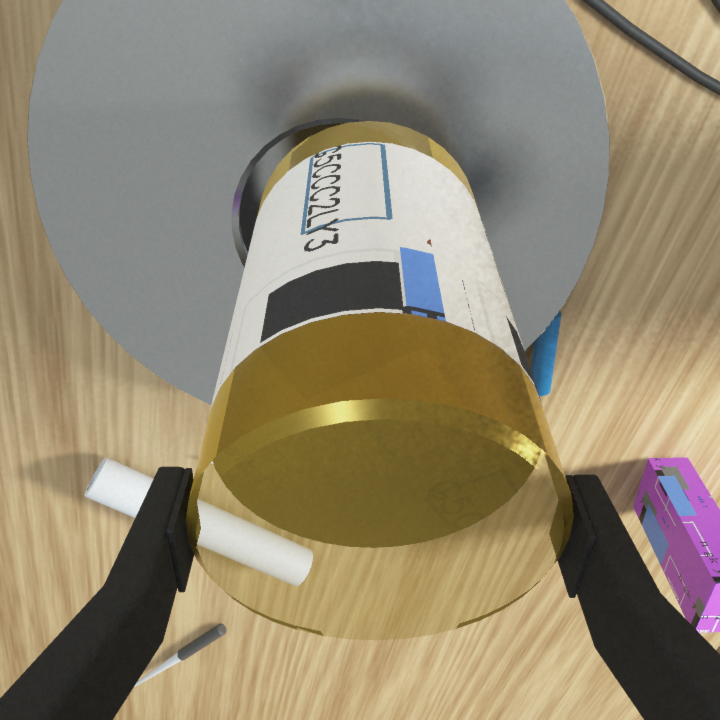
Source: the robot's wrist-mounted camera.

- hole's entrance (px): (340, 230)
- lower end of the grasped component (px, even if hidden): (367, 226)
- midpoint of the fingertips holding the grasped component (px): (378, 501)
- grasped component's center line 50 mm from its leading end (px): (371, 325)
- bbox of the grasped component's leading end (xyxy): [266, 126, 468, 308]
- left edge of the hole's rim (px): (238, 229)
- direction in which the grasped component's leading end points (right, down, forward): [-0.01, -0.63, 0.77]
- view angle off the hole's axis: 23°

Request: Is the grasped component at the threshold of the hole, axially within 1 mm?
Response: no
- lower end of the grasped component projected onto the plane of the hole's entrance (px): (366, 207)
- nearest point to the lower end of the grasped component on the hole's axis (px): (339, 249)

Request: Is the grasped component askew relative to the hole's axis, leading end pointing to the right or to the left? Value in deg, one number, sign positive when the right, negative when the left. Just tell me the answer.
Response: 0

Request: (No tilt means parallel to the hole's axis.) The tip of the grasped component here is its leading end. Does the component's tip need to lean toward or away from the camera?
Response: It needs to lean away from the camera.

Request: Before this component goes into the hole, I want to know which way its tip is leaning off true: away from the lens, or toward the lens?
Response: Toward the lens

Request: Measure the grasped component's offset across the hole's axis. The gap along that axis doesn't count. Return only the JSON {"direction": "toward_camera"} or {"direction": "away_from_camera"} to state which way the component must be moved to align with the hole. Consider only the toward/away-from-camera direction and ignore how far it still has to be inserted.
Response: {"direction": "away_from_camera"}

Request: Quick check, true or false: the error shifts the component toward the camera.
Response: True

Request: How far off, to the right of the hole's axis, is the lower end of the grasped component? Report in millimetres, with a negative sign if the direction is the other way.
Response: 8.4

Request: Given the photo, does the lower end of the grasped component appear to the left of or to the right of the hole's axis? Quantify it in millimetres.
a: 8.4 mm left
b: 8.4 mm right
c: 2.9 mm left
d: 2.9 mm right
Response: b
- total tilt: 5°
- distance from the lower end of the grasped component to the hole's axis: 11.4 mm
